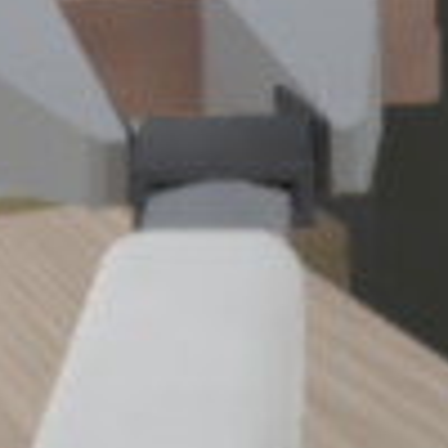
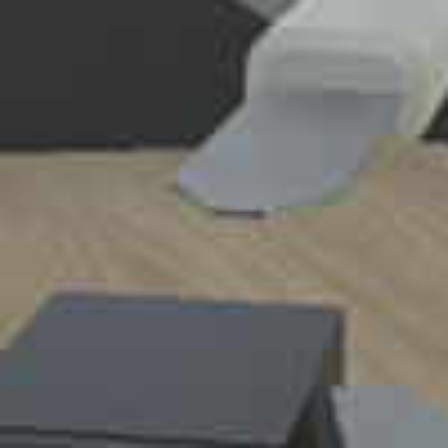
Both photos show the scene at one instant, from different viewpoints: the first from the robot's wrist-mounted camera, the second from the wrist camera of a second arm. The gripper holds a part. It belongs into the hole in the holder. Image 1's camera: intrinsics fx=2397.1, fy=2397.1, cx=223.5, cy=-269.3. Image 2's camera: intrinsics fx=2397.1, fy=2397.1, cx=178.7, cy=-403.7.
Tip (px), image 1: (222, 184)
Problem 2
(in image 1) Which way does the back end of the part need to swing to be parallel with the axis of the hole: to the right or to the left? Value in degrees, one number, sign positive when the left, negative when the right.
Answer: -2
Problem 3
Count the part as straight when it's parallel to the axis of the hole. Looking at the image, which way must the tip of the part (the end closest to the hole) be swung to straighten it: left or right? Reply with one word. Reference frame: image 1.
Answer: left
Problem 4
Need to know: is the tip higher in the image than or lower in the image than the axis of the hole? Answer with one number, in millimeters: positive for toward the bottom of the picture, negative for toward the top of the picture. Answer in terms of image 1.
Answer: -5
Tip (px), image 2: (237, 213)
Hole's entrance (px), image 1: (222, 197)
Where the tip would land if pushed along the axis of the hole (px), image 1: (224, 152)
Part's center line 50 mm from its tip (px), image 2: (336, 90)
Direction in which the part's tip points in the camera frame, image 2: [-0.23, 0.00, -0.97]
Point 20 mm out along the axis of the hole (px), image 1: (221, 237)
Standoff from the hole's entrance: 18 mm
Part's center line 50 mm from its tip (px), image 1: (200, 303)
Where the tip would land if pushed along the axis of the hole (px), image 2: (195, 276)
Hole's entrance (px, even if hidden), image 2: (199, 350)
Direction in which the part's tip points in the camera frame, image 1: [0.04, -0.02, 1.00]
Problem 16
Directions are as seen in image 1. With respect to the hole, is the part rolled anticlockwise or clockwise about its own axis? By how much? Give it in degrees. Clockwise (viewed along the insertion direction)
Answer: 0°
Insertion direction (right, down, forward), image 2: [-0.19, 0.00, -0.98]
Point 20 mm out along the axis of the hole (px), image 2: (244, 275)
